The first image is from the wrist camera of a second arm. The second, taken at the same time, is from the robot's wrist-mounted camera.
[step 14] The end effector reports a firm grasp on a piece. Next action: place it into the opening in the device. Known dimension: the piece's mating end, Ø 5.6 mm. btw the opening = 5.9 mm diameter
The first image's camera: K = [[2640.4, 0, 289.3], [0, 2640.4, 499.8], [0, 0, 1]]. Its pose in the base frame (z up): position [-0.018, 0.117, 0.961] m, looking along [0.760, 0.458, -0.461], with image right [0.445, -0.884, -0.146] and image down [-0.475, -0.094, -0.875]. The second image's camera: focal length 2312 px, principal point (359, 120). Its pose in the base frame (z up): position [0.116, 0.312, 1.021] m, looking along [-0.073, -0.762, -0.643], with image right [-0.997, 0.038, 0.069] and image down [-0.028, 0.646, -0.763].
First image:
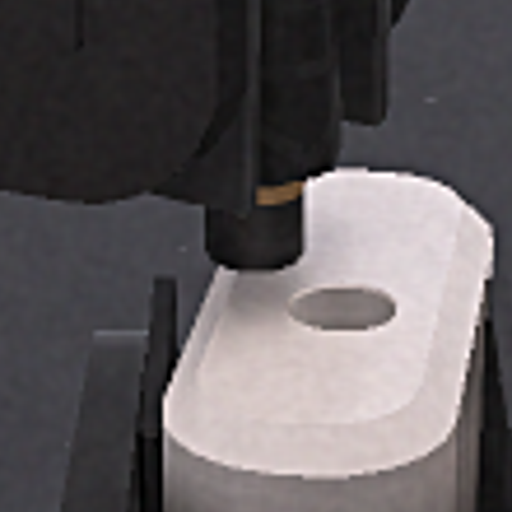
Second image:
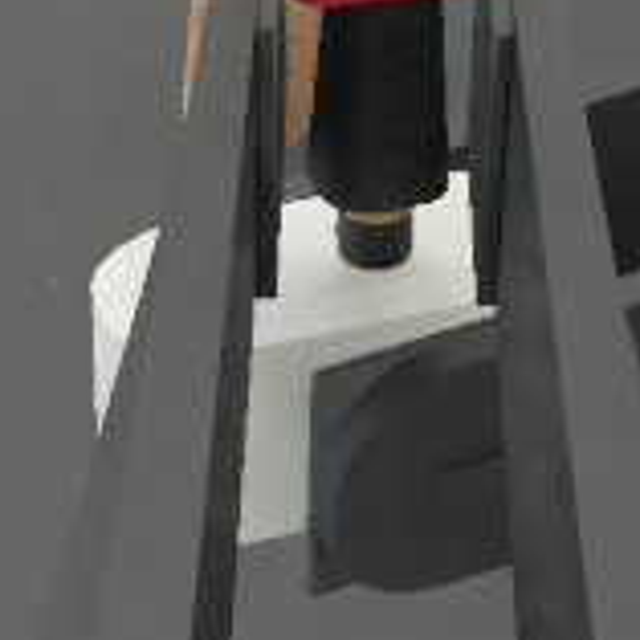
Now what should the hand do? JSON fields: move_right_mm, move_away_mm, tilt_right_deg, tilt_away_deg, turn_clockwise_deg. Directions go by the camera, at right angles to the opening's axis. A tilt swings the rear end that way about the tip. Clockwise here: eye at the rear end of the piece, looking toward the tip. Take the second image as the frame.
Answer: {"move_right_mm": -0.2, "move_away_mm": 5.7, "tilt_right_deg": 0, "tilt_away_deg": -1, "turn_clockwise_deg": 0}
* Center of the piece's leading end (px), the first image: (254, 252)
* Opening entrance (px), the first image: (343, 306)
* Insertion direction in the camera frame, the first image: [0.00, 0.87, 0.50]
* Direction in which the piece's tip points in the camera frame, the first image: [-0.02, 0.86, 0.50]
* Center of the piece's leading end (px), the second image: (374, 250)
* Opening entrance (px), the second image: (372, 229)
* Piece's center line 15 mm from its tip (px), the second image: (380, 72)
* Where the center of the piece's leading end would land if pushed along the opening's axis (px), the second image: (373, 273)
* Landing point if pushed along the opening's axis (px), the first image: (254, 285)
